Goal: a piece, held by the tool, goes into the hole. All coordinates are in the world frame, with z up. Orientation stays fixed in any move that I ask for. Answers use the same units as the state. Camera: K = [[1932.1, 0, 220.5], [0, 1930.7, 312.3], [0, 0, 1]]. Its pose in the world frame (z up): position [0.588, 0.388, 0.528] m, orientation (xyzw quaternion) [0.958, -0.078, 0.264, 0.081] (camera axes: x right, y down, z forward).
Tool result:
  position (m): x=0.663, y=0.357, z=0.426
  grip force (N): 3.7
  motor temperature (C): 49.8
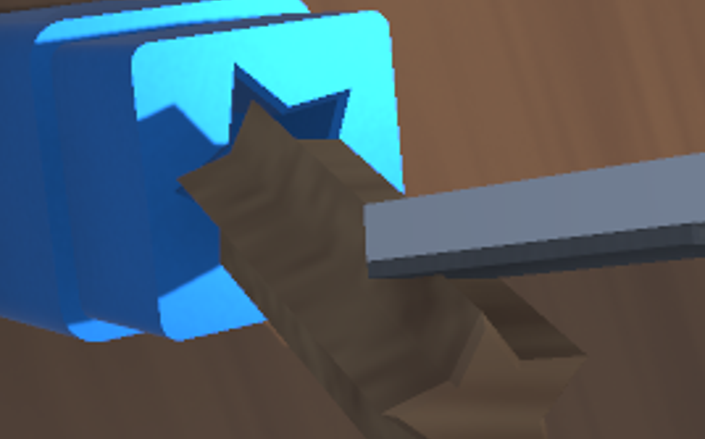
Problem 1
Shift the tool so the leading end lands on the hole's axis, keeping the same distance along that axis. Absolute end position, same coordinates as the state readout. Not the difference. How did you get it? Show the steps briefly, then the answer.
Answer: Now at x=0.663, y=0.357, z=0.426
Move by x=0.004, y=0.000, z=0.000
x: 0.663 + 0.004 = 0.667
y: 0.357 + 0.000 = 0.357
z: 0.426 + 0.000 = 0.426
=> x=0.667, y=0.357, z=0.426
